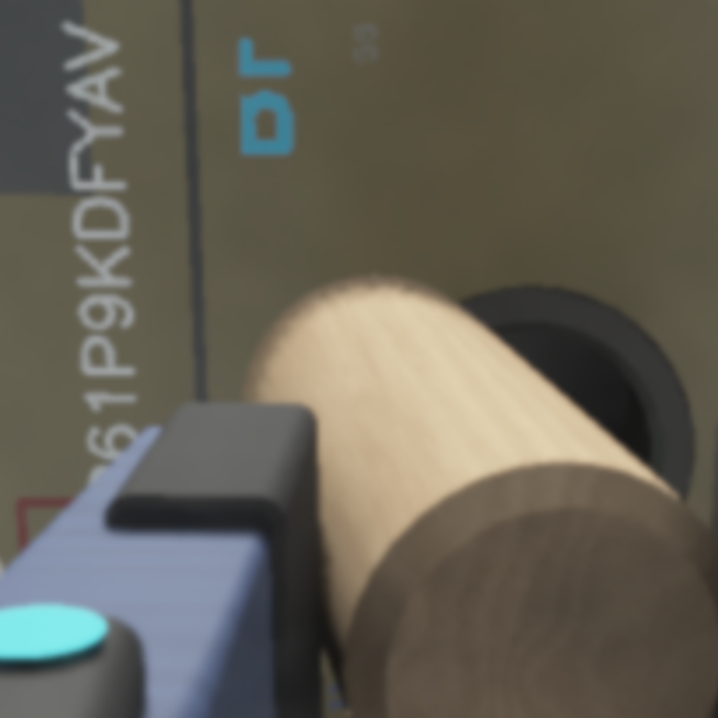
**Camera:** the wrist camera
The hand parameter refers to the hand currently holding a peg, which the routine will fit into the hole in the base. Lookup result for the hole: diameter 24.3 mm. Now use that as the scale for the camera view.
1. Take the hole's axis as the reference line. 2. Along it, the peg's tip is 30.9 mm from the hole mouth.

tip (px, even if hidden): [370, 402]
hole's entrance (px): [529, 455]
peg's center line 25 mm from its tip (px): [428, 486]
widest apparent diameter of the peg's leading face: 214 px
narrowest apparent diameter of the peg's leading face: 205 px
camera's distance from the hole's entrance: 17.8 cm
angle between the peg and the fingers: 12°
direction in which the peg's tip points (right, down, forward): [-0.18, -0.34, 0.92]
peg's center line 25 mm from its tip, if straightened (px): [350, 482]
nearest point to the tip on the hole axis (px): [541, 547]
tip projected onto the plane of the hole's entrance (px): [386, 333]

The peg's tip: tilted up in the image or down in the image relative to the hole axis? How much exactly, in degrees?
up, 1°

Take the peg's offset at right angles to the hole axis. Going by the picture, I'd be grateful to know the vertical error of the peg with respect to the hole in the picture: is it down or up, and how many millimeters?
Up, 12.0 mm

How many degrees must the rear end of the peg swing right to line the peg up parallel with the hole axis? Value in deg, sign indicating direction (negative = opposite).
-12

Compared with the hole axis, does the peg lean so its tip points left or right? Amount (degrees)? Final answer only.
left, 12°
